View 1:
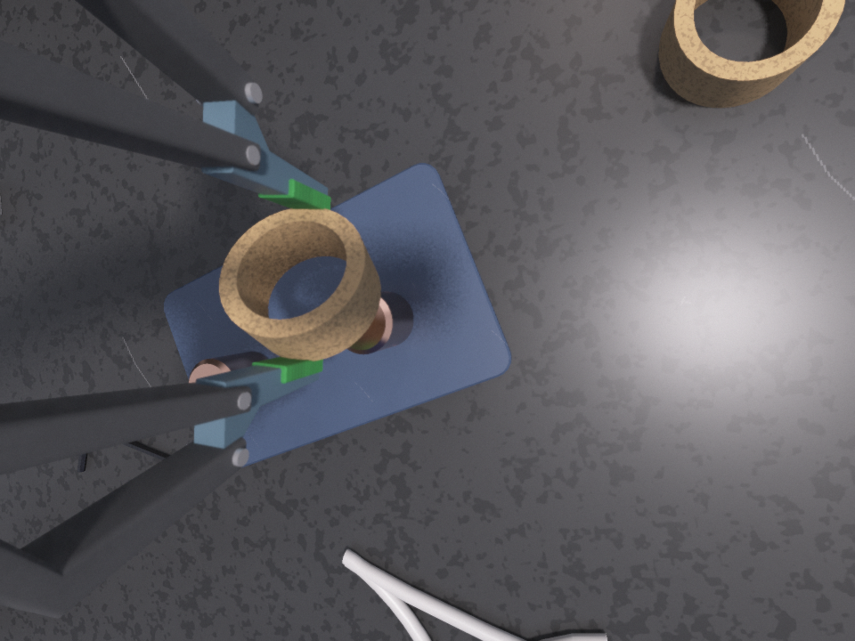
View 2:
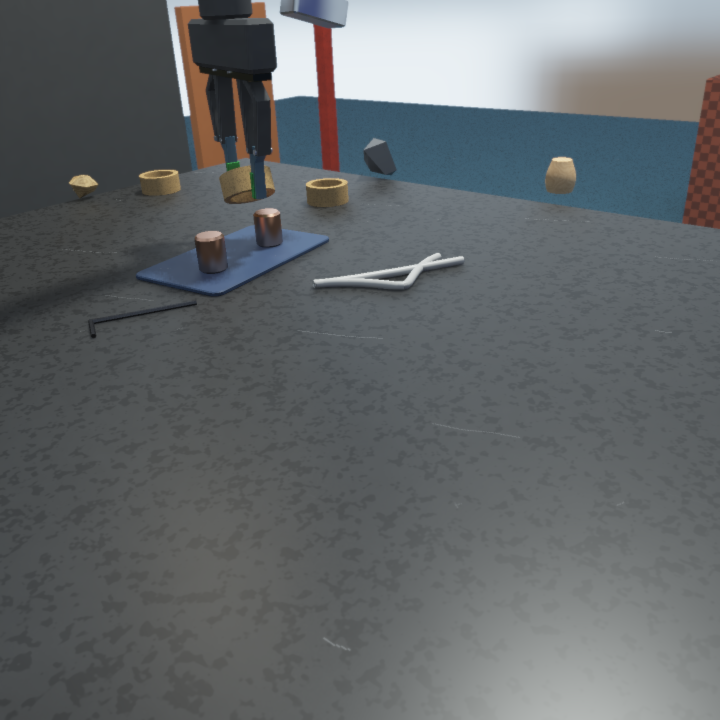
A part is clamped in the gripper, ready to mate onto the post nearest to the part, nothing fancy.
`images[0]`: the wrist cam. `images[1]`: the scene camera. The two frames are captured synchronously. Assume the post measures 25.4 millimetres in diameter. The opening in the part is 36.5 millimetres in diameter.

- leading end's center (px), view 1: [316, 298]
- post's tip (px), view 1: [360, 322]
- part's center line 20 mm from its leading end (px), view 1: [293, 270]
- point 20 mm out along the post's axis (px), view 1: [335, 325]
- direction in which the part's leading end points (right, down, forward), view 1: [0.14, 0.42, 0.90]
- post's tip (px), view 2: [266, 211]
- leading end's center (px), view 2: [249, 196]
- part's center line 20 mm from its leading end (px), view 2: [245, 175]
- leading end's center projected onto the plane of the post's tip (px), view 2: [251, 211]
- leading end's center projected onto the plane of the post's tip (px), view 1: [335, 298]
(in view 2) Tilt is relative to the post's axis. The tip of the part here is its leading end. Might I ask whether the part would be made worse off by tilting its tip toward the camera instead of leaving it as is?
Yes
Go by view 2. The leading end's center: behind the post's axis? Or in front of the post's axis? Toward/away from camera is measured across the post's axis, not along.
behind
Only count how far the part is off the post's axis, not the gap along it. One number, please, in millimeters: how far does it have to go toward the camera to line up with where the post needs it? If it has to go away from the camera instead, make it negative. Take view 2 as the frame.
+3.7 mm
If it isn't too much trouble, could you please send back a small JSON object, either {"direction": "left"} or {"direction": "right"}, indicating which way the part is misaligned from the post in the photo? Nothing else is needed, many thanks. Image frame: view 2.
{"direction": "left"}
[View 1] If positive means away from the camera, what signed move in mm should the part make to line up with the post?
-10.0 mm
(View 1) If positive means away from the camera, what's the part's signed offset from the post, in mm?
+10.0 mm
